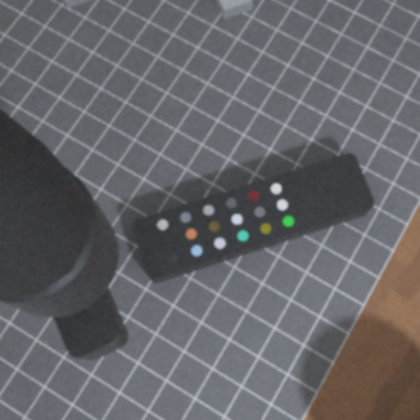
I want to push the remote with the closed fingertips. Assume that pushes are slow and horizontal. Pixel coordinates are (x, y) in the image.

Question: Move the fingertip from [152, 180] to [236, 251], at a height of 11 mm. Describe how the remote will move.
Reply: It slides, and turns counterclockwise by about 30° (seen from above).
